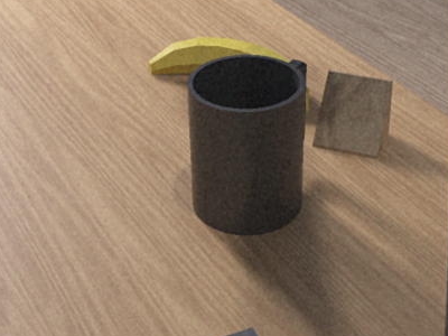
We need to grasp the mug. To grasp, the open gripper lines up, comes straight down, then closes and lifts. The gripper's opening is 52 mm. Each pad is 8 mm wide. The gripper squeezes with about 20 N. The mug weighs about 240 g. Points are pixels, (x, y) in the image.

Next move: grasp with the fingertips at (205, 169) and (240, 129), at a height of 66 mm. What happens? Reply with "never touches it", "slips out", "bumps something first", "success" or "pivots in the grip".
success
